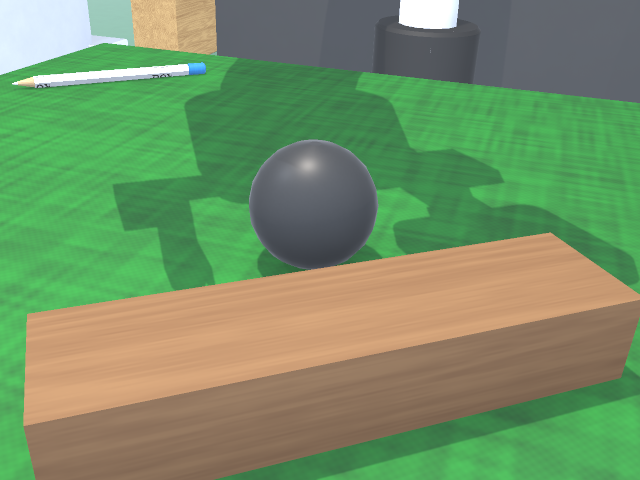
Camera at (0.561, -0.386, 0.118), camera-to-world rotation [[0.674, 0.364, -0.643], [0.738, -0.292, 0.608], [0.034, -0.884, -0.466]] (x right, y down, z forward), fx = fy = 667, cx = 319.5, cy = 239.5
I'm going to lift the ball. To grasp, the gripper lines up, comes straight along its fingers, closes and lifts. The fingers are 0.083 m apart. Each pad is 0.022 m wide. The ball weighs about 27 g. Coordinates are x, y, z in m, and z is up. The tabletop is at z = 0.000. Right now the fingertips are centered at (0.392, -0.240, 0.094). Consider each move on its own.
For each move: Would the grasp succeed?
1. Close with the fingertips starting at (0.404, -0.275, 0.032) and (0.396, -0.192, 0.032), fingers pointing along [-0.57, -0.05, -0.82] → Yes
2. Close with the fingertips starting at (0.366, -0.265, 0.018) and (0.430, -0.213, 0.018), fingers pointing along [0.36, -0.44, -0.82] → Yes
